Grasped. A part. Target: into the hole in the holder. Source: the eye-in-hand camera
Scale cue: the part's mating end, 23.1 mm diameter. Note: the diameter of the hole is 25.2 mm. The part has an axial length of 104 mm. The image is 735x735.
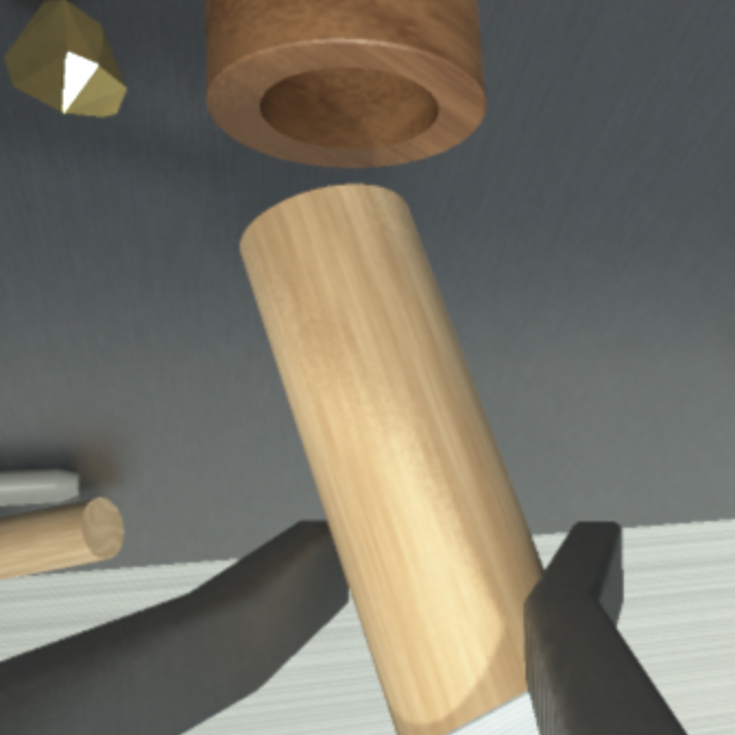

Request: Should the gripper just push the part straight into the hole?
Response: Not yet. Swing the part's back end 14° to the left and 7° further from the camera, pivoting on its tip. Move the part 4 mm to the right and 4 mm further from the camera. Then push it straight in.
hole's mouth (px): (351, 110)
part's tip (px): (327, 232)
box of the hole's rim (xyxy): [259, 67, 438, 149]
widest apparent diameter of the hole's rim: 179 px
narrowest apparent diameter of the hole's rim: 81 px
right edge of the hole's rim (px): (438, 111)
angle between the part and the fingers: 63°
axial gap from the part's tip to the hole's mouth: 21 mm
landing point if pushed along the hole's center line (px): (321, 97)
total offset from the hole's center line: 5 mm
